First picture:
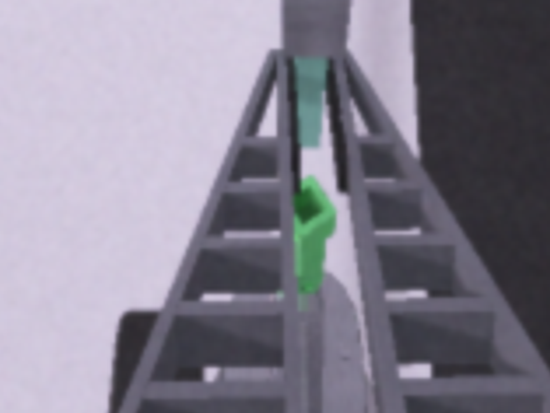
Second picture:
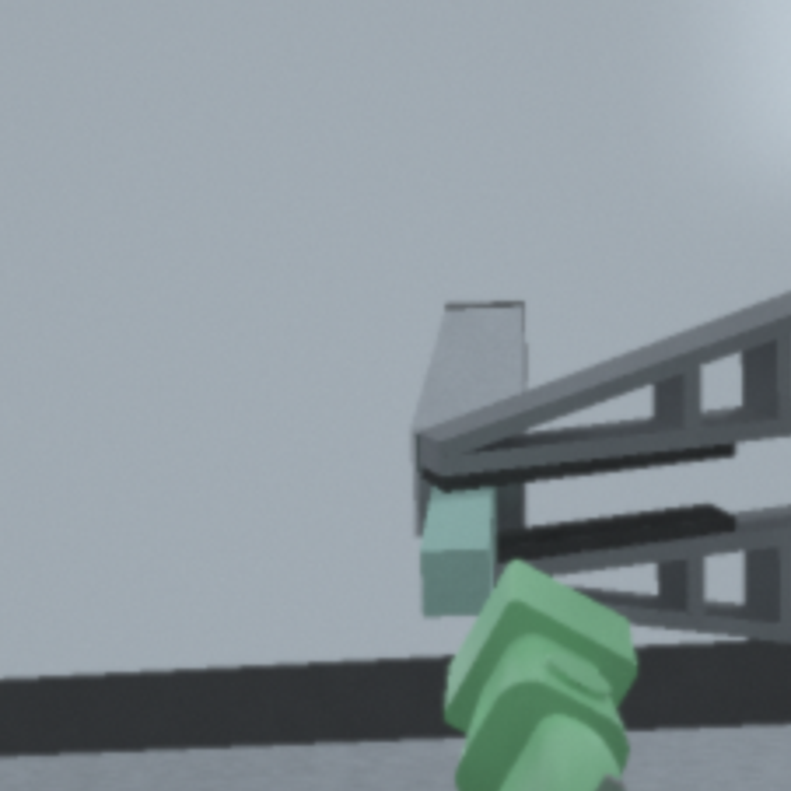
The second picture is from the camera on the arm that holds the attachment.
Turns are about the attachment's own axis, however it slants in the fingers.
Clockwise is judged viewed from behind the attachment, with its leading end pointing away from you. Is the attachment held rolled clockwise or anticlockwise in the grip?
Clockwise

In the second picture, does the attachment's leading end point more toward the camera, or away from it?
Away

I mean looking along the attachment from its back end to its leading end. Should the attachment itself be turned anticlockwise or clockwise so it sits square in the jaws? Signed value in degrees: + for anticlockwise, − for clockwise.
31

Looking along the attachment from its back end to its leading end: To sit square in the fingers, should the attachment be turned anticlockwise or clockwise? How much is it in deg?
31 deg anticlockwise
